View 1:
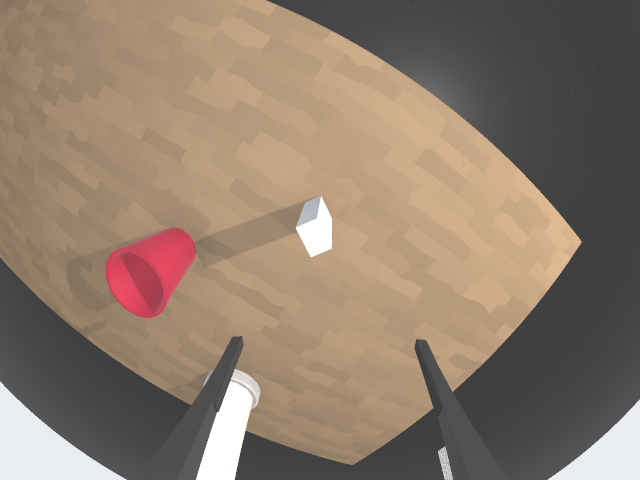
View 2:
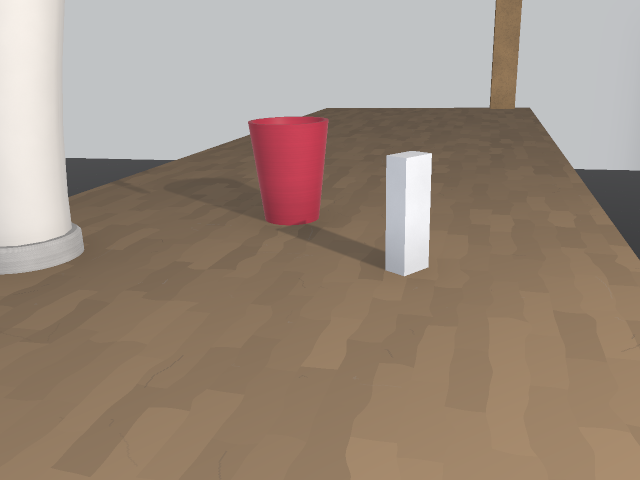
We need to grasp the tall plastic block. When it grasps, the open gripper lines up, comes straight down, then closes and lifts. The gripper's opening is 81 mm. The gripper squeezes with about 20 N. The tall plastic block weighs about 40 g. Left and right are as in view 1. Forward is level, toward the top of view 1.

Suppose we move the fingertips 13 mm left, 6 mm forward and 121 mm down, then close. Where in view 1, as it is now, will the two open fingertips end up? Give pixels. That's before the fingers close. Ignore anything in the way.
(266, 239) and (365, 240)

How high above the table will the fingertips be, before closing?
82 mm

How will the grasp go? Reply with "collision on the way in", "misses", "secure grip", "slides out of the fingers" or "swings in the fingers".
secure grip
